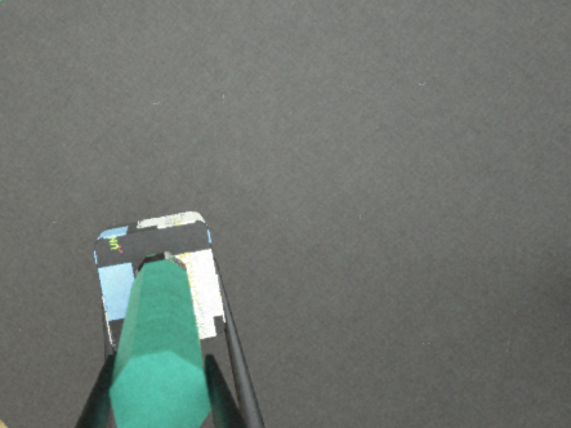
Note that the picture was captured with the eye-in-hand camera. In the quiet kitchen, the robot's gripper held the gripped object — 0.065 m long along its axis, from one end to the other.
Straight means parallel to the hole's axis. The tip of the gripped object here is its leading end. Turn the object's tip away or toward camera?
away
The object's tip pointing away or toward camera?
toward
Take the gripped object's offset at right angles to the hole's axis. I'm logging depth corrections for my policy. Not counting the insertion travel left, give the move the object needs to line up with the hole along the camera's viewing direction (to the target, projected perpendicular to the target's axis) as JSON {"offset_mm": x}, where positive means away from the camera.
{"offset_mm": 3.7}
